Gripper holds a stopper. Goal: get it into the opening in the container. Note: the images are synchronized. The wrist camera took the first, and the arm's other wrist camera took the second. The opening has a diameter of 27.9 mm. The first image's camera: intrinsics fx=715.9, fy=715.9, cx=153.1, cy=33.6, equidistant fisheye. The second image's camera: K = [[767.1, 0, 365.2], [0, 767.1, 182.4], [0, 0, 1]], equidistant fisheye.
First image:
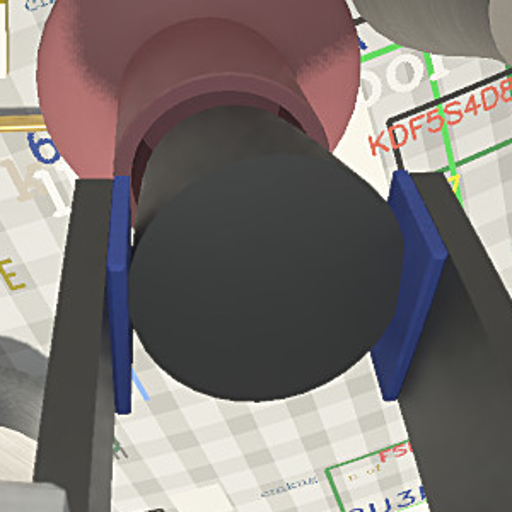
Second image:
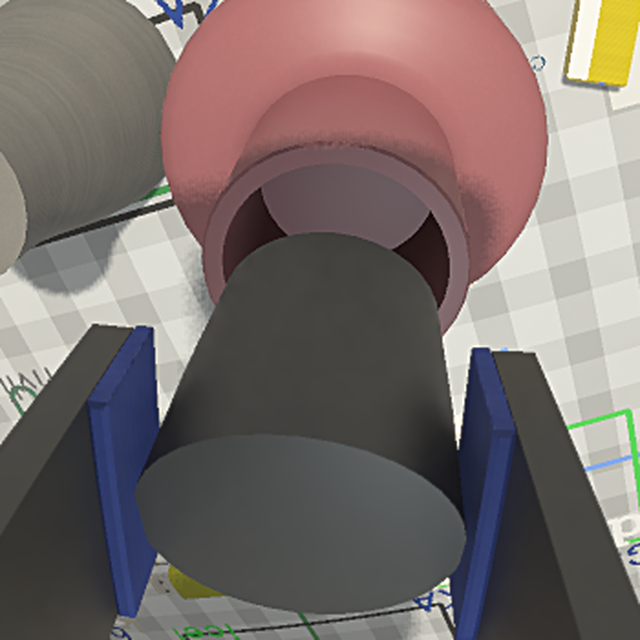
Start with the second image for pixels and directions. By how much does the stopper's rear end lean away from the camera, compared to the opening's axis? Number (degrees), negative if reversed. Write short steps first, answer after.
If it were straight, the stopper would be seen about 33° from end-on
It's seen about 42° from end-on
Its rear end leans 42 - 33 = 9° away from the camera, so its leading end points toward the camera
Final answer: +9

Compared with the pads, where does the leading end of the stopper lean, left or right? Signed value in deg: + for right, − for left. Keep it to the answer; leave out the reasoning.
+2

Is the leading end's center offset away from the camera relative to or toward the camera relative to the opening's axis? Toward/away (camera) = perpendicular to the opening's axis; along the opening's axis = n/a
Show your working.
The second image: leading end at x=329, y=321, opening at x=335, y=270
The first image: leading end at x=230, y=191, opening at x=224, y=176
Let g be the gap along the axis, d the offset away from the second image's camera, and s the offset to the right in the second image
s ≈ 0.2 mm
In the second image it looks 5.8 mm out along the axis: 0.49 g + 0.87 d = 5.8
In the first image it looks 2.2 mm out along the axis: 0.48 g - 0.83 d - 0.28 s = 2.2
Solving: g = 8.2 mm, d = 2.0 mm
Final answer: Away

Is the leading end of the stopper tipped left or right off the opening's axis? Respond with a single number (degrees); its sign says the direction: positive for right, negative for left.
0
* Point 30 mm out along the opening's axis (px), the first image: x=252, y=298
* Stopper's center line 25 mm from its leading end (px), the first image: x=264, y=271
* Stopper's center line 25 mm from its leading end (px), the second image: x=302, y=502
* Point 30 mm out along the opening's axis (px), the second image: x=311, y=435
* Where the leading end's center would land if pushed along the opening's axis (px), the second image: x=334, y=285
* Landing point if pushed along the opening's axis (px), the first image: x=224, y=164

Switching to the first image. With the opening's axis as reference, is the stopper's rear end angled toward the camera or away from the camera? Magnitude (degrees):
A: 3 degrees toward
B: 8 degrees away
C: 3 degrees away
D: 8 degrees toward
D

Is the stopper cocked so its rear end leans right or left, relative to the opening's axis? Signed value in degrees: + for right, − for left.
+3

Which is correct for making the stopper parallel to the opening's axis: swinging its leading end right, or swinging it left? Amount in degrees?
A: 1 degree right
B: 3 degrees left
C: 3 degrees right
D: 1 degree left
C
